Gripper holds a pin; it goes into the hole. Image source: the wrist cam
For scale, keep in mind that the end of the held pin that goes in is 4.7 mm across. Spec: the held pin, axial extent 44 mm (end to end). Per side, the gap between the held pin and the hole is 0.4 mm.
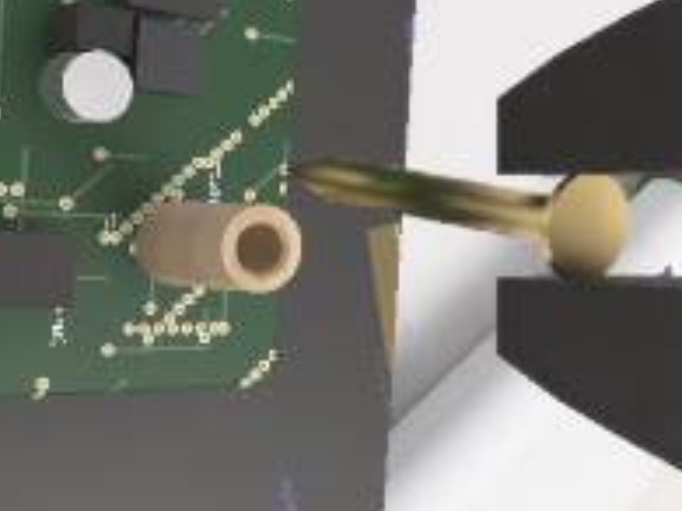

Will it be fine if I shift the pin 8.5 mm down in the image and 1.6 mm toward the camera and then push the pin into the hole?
Not yet. Tilt the pin's tail end 6° up in the image, pivoting on its tip. Then make that move, and guide it straight in.
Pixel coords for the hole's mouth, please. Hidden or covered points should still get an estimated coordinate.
(262,248)
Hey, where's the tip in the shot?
(292,170)
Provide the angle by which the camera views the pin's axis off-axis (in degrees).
36°
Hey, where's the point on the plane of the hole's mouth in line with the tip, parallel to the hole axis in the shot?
(280,170)
